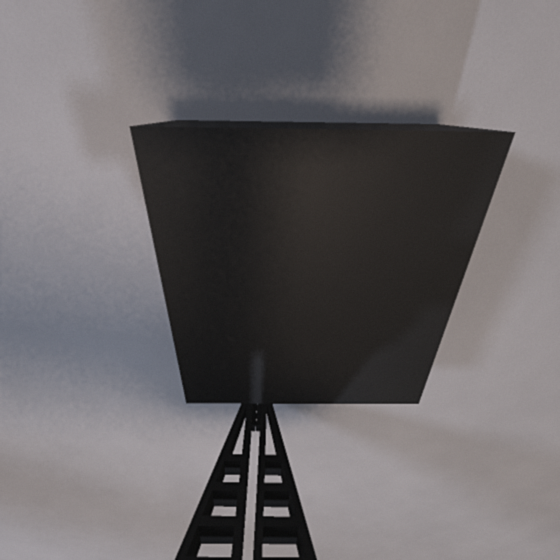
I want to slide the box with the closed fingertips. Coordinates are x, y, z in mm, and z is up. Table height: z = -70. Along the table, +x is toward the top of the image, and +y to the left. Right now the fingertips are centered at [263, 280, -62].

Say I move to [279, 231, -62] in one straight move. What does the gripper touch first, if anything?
Nothing
